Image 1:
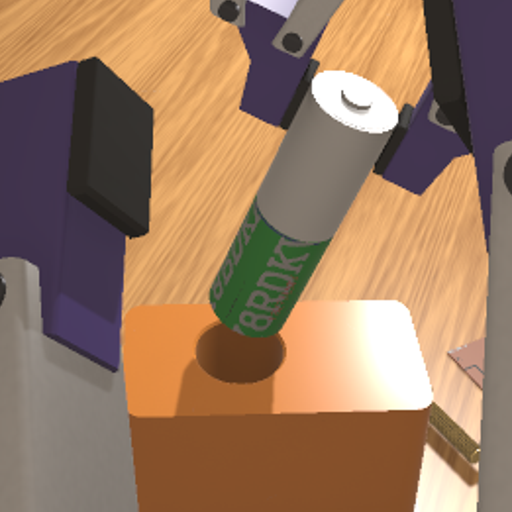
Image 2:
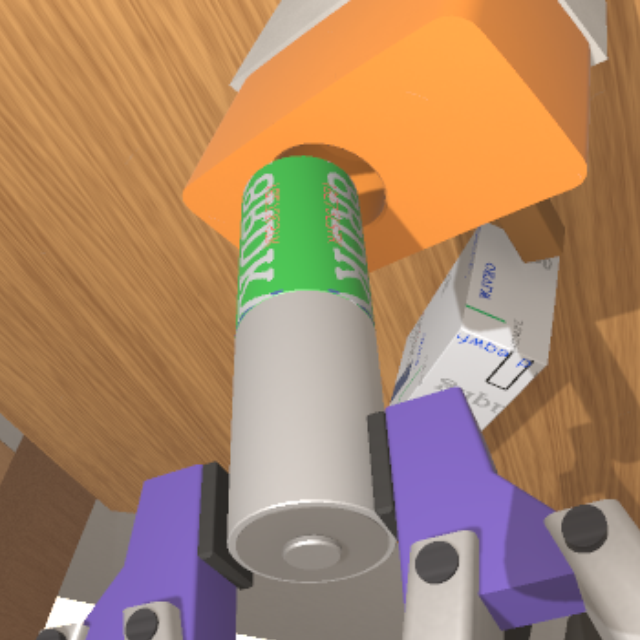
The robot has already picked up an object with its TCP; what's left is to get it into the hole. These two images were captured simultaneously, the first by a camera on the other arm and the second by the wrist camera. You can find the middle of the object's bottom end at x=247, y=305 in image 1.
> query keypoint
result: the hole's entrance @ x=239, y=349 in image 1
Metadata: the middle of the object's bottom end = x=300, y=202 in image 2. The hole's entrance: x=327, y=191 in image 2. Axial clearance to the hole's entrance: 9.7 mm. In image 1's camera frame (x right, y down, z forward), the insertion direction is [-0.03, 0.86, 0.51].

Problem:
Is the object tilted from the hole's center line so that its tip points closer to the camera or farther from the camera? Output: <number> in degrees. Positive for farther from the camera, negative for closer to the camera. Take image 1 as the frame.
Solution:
4.9
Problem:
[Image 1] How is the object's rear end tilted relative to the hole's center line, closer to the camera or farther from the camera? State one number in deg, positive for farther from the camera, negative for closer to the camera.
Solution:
-4.9
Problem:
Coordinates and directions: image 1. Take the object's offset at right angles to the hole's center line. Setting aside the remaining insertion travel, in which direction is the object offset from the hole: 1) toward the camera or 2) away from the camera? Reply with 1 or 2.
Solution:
2
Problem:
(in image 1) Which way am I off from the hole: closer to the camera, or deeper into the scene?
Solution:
Deeper into the scene.
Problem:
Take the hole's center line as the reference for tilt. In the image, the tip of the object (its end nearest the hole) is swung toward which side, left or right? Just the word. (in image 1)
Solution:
left
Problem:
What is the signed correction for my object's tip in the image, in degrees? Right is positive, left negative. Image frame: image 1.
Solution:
18.1°
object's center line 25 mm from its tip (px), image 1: x=282, y=239
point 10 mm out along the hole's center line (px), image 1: x=240, y=320
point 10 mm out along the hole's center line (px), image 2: x=313, y=226
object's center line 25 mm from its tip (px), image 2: x=304, y=295
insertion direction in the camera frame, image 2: [0.29, -0.87, 0.39]
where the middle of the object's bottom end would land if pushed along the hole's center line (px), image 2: x=314, y=168
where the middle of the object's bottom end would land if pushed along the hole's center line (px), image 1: x=245, y=334
